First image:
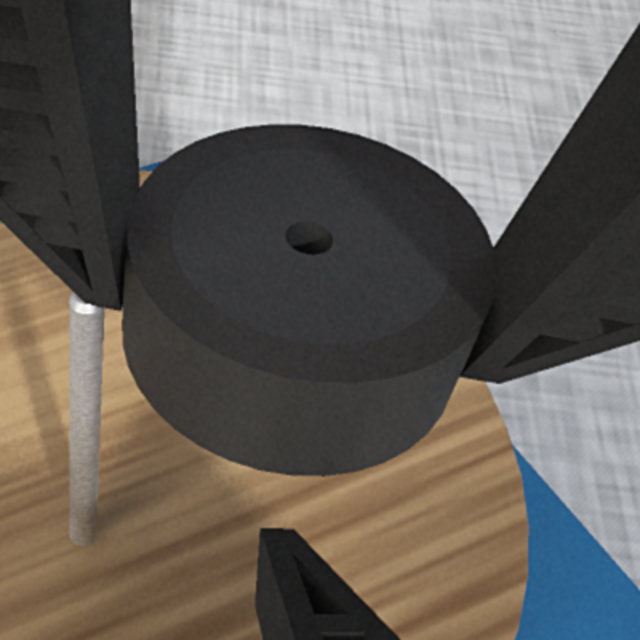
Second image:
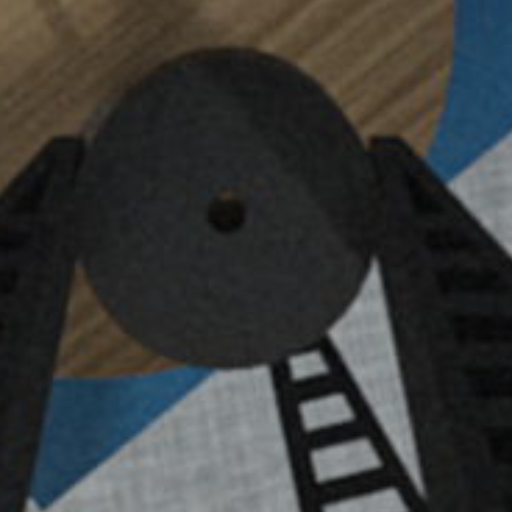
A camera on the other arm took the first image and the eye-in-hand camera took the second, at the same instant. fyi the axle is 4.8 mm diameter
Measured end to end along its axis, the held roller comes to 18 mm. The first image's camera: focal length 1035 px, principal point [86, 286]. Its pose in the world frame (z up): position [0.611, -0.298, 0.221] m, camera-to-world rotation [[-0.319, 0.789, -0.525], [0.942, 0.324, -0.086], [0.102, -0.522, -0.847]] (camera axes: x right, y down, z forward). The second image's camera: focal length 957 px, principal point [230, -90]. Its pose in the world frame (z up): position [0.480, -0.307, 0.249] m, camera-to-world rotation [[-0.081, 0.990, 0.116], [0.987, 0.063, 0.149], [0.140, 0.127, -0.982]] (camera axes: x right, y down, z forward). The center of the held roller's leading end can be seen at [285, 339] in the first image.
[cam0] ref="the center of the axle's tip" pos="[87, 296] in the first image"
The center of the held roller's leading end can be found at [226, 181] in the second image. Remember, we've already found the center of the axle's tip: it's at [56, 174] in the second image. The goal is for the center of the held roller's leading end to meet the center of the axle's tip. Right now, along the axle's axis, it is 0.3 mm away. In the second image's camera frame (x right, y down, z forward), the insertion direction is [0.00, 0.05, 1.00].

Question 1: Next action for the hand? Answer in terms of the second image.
Shift the held roller 26.4 mm left and 1.1 mm up in the image. Then slide it straight on.
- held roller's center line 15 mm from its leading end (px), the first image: [304, 256]
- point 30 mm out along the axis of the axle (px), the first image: [90, 113]
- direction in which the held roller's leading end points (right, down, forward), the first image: [-0.01, 0.68, 0.73]
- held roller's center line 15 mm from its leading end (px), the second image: [226, 207]
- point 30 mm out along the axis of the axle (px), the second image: [13, 229]
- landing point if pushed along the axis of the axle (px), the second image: [226, 181]
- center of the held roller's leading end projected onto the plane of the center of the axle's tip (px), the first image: [285, 340]
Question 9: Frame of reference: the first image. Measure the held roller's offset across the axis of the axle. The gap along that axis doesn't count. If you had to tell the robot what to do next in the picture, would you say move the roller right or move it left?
I'd say move it left.
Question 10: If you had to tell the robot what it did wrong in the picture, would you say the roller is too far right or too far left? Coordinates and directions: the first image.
I'd say it's too far right.
